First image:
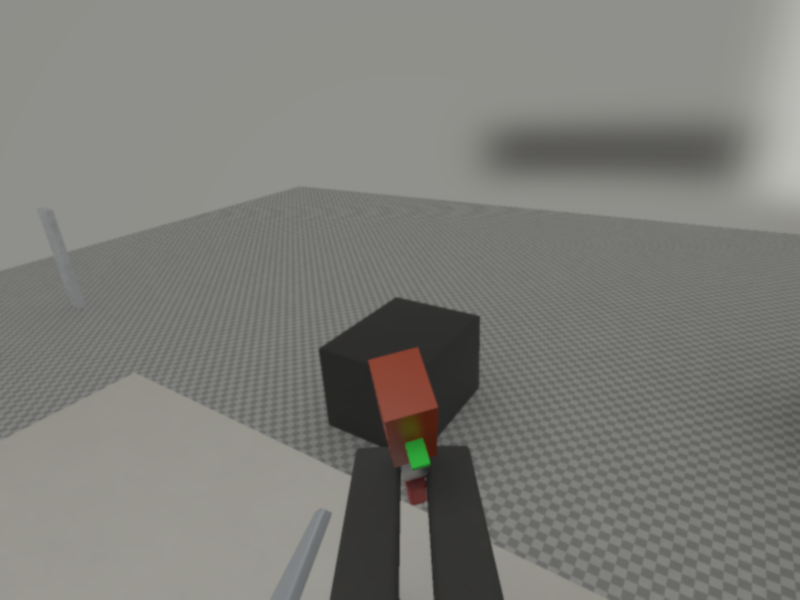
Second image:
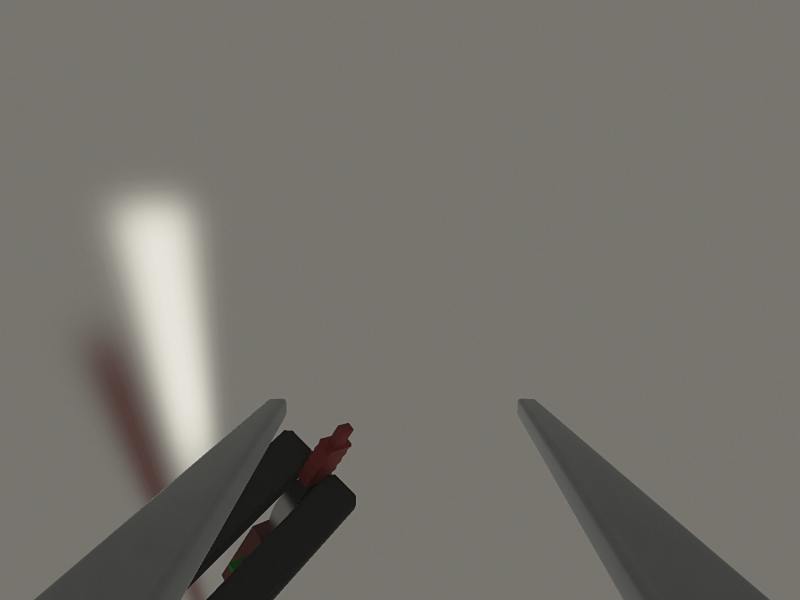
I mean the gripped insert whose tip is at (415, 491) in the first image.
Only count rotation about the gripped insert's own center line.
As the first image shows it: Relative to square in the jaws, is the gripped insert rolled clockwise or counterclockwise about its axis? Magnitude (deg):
counterclockwise, 14°

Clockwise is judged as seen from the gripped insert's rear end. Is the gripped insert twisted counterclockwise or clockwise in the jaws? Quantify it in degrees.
counterclockwise, 14°
